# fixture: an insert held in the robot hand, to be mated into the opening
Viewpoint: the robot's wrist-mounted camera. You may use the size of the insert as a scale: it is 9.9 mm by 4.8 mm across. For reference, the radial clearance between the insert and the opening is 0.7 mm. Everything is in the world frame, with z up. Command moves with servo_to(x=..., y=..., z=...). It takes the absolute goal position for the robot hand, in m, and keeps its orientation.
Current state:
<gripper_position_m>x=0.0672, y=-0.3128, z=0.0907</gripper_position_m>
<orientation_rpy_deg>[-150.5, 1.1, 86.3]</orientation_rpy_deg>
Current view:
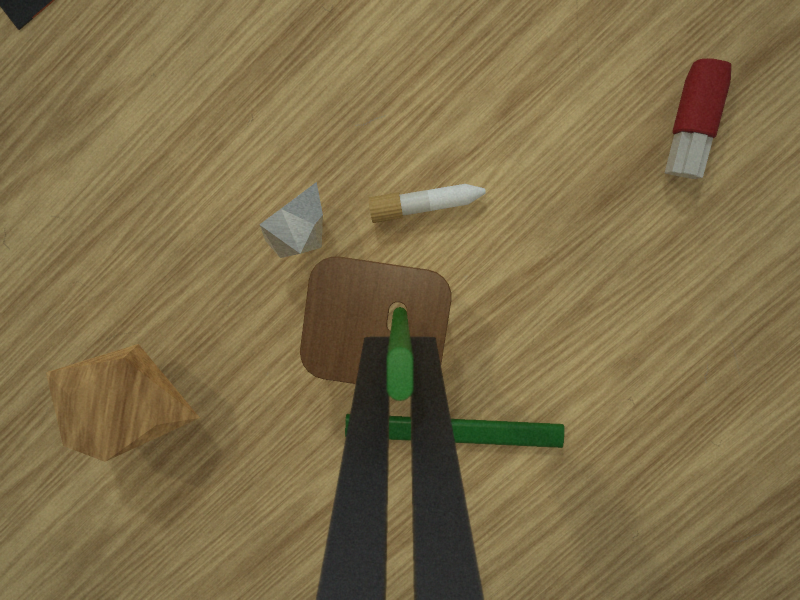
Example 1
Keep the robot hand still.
servo_to(x=0.0672, y=-0.3128, z=0.0907)
